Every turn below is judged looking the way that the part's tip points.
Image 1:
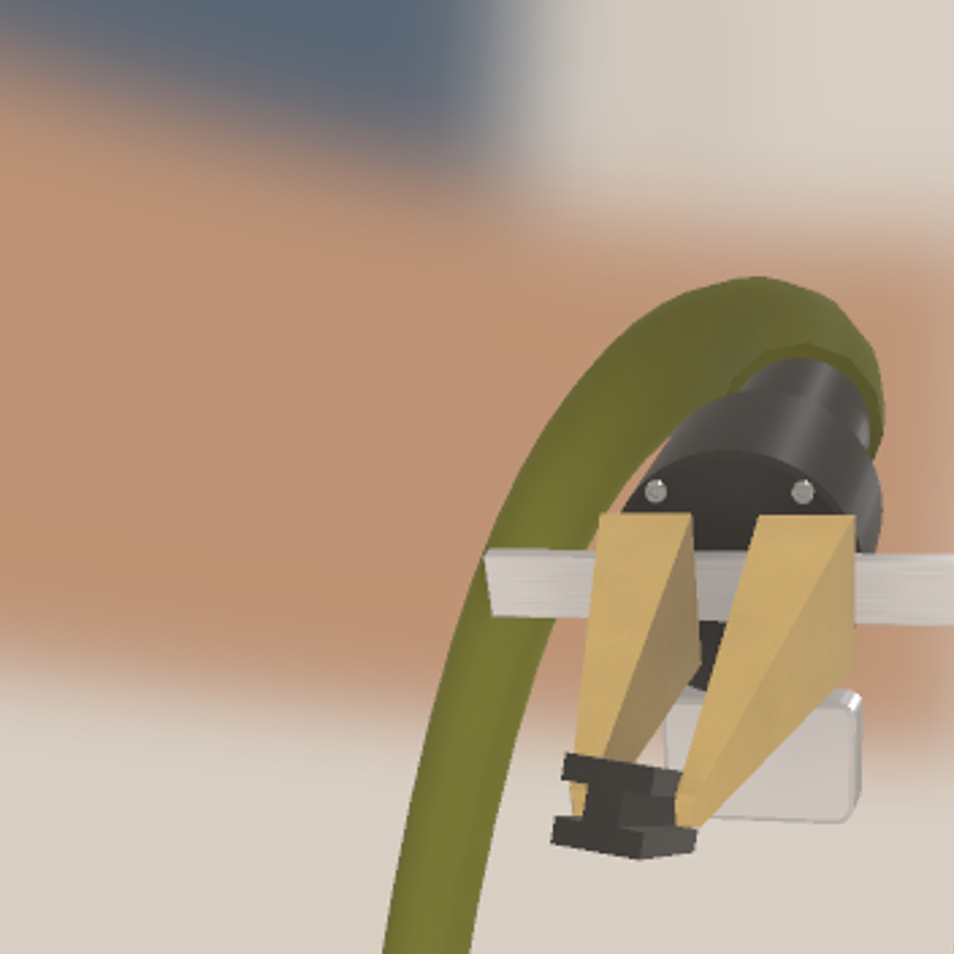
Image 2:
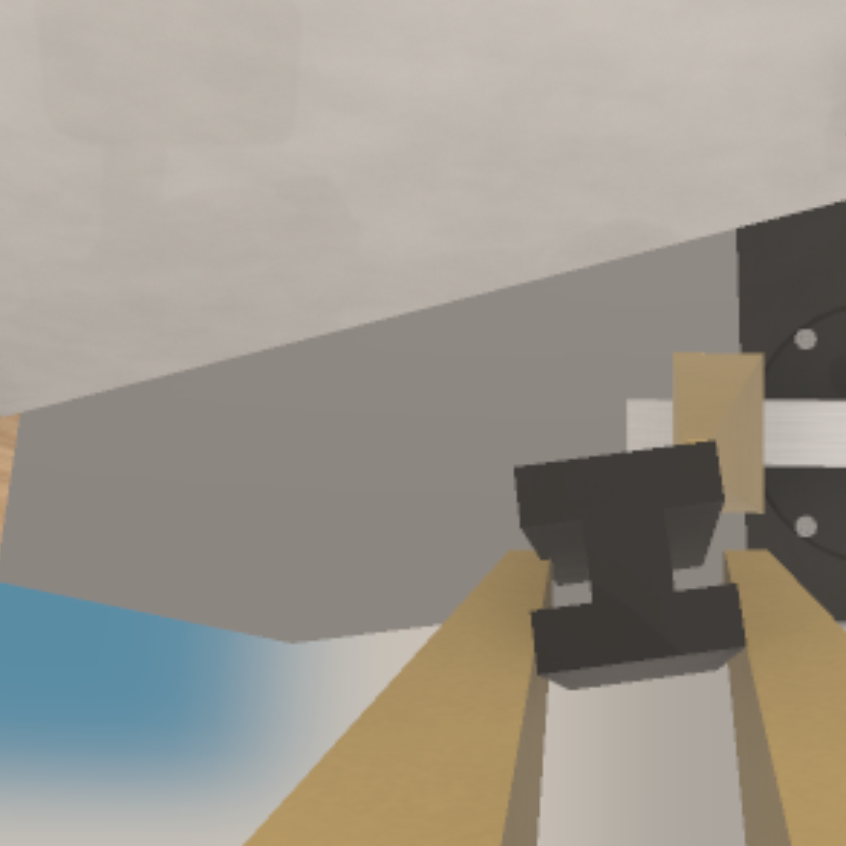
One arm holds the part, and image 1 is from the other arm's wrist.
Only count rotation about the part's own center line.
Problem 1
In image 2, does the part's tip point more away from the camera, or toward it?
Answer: Away
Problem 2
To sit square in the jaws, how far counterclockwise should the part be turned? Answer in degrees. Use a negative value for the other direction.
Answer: -7
